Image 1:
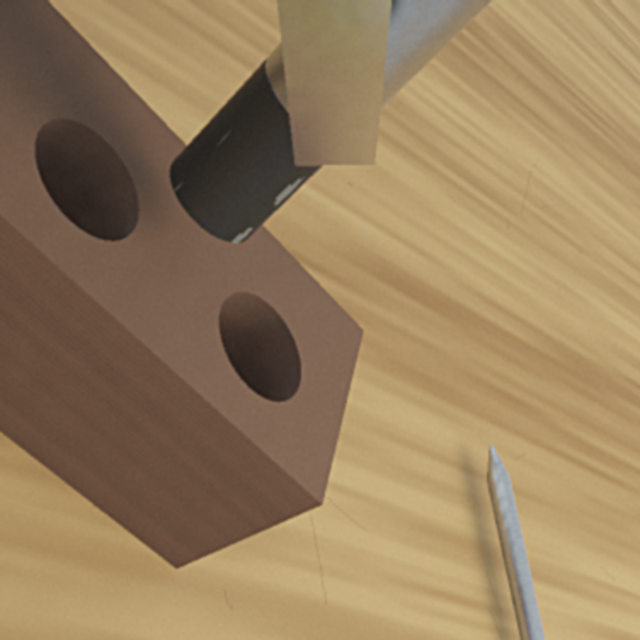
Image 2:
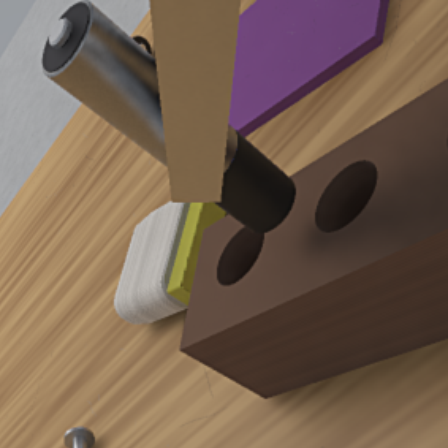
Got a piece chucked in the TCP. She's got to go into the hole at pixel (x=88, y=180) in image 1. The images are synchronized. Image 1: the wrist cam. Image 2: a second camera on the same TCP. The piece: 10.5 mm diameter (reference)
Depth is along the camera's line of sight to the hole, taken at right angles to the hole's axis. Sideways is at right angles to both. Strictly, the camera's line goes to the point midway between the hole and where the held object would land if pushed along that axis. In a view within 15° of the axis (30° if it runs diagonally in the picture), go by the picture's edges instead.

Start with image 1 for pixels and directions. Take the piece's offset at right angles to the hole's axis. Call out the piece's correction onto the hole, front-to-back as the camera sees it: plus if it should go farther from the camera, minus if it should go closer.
-5 mm

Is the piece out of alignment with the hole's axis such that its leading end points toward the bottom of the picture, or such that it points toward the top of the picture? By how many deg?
down, 9°

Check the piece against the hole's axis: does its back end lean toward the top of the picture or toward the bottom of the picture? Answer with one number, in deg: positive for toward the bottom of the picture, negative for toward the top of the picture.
-9

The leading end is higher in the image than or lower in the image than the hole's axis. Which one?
lower

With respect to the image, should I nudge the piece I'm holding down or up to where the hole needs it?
up
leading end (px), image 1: [209, 201]
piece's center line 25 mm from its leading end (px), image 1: [380, 25]
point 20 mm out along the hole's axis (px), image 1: [228, 72]
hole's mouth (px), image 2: [345, 196]
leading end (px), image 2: [271, 205]
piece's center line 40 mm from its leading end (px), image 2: [88, 56]
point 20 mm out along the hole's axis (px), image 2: [259, 124]
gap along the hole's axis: 7 mm
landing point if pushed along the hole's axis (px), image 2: [301, 228]
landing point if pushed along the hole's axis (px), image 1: [161, 234]
